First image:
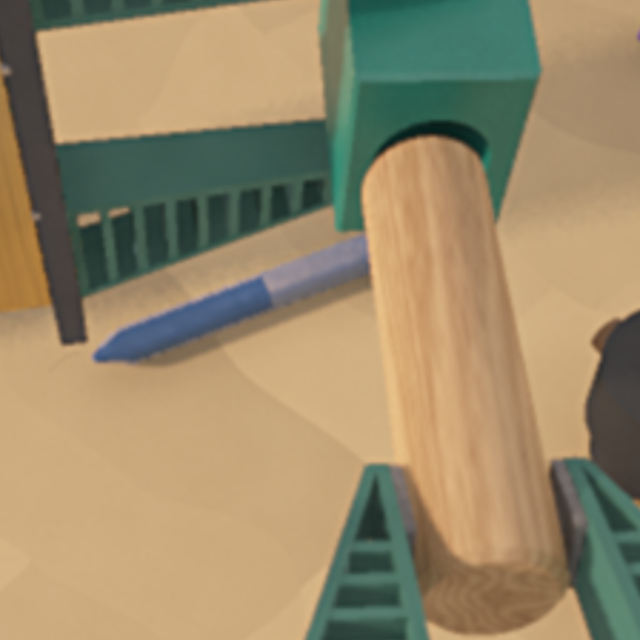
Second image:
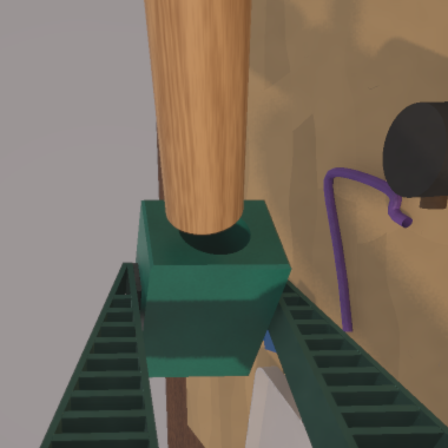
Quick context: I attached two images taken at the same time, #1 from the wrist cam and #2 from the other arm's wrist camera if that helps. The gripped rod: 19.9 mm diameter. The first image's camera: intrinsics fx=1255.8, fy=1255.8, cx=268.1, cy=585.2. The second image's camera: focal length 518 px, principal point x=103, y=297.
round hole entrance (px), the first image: x=430, y=163
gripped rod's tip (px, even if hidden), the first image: x=422, y=184
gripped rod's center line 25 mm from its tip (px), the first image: x=440, y=290
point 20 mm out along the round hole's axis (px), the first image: x=443, y=259
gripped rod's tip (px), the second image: x=204, y=212
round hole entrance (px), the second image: x=214, y=230
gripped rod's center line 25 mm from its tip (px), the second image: x=201, y=127
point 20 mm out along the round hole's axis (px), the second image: x=228, y=169
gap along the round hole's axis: 8.6 mm
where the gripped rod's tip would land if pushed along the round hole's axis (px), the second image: x=199, y=237
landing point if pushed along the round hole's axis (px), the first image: x=417, y=143

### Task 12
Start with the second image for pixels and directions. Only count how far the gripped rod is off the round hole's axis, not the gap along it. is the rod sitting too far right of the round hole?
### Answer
no

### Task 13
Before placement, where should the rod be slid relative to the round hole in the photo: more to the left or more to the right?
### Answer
It should be slid more to the right.

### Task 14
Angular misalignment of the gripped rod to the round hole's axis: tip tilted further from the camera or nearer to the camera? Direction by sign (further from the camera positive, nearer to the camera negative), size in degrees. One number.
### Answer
4

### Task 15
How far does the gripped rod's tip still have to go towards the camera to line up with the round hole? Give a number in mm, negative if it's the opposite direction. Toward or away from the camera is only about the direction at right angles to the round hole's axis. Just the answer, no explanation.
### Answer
-4.2

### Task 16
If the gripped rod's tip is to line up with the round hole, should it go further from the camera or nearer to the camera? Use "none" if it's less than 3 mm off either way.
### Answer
further

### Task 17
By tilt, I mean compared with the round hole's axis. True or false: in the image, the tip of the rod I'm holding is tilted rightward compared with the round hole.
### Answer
True

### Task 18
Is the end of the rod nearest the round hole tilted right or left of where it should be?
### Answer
right
